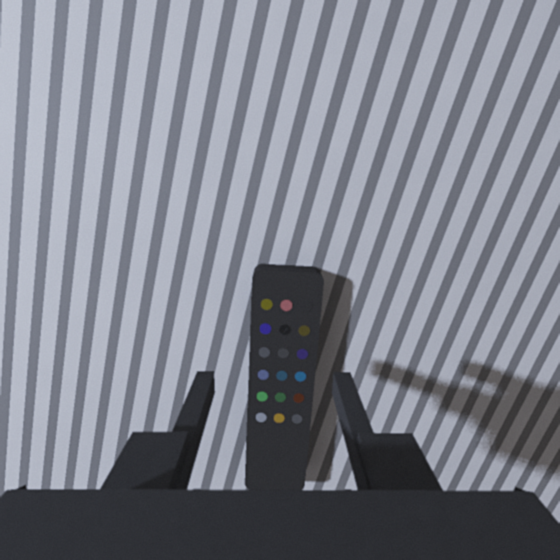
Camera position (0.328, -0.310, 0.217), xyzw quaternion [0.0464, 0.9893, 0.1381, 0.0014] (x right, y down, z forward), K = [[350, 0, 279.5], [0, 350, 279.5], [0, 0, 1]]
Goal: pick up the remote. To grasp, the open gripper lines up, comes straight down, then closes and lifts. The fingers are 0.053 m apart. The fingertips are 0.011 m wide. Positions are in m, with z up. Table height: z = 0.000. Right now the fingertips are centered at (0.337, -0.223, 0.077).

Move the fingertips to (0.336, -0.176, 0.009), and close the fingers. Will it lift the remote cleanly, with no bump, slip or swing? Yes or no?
Yes

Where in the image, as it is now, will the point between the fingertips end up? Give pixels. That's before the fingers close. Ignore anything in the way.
(283, 387)

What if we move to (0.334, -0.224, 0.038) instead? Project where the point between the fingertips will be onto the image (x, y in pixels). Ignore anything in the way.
(280, 341)

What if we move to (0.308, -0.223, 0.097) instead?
(347, 403)

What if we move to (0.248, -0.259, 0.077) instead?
(475, 288)

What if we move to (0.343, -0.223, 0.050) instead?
(263, 354)
